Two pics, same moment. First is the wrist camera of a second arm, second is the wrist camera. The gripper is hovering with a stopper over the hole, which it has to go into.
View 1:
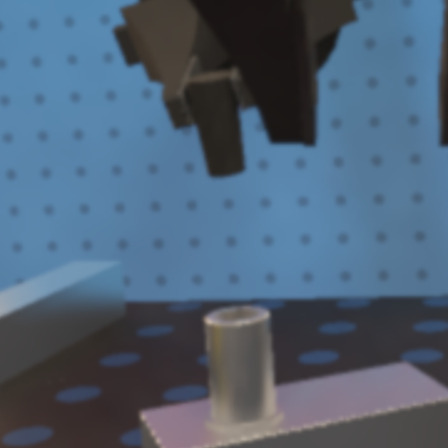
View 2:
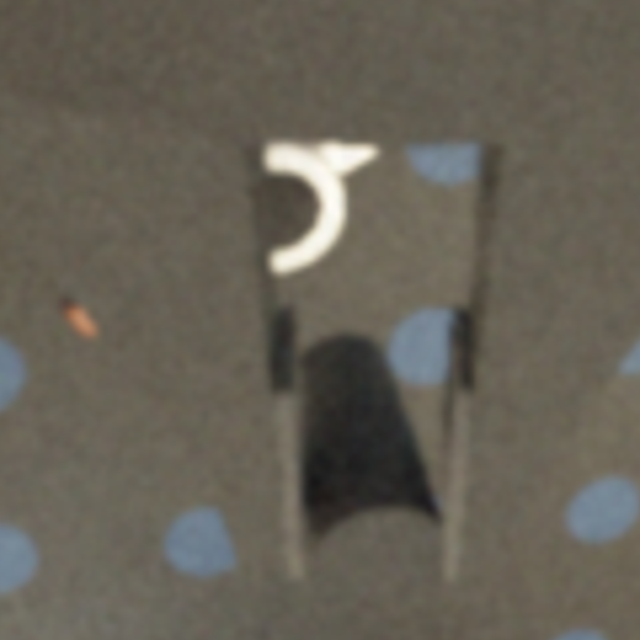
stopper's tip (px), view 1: [227, 171]
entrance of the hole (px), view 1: [237, 314]
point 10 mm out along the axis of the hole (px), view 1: [234, 280]
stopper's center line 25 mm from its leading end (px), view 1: [212, 86]
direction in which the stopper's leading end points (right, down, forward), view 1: [0.13, 0.96, 0.23]
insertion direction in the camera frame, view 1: [0.06, 0.99, 0.08]
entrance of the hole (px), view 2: [277, 211]
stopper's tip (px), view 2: [341, 371]
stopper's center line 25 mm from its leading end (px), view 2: [377, 535]
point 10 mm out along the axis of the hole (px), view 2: [290, 244]
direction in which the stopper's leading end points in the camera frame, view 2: [-0.16, -0.72, 0.68]
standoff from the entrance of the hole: 41 mm
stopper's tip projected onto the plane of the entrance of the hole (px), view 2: [277, 212]
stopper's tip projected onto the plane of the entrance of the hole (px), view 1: [237, 314]

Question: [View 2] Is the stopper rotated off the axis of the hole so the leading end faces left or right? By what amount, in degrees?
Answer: right, 6°

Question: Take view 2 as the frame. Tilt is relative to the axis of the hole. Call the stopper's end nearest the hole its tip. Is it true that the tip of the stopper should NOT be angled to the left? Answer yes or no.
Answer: no

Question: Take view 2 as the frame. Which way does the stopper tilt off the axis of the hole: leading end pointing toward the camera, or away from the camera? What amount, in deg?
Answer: toward, 7°
